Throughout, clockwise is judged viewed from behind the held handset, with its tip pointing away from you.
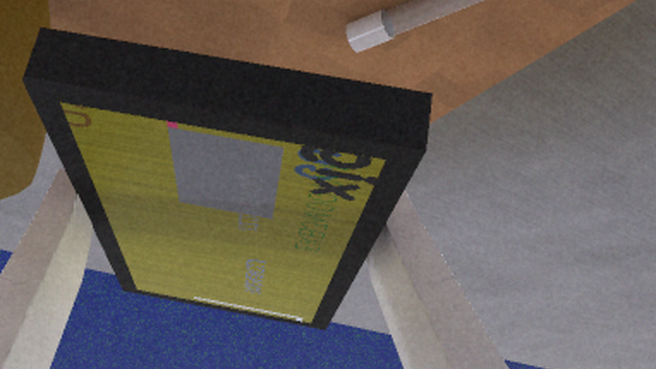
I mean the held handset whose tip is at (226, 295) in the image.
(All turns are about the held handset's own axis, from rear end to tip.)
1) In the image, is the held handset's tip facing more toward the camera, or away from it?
Away
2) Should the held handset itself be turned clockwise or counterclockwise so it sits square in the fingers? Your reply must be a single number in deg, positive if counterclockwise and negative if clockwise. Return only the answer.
11
